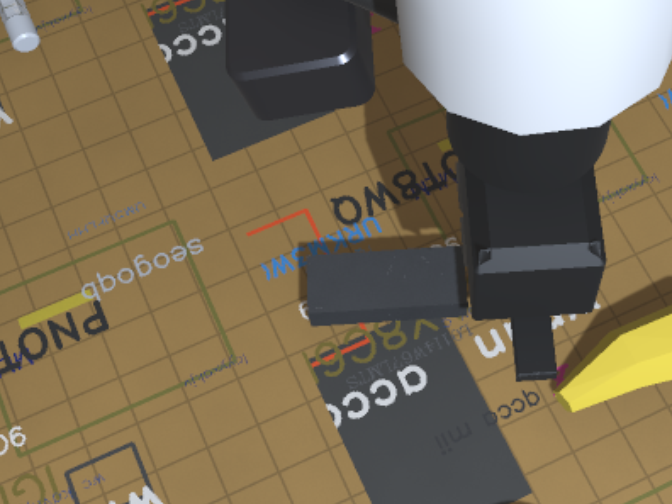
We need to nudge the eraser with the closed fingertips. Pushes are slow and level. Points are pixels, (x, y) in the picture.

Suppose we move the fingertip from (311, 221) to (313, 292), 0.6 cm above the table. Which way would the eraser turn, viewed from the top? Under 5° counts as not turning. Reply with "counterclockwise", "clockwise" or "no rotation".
counterclockwise
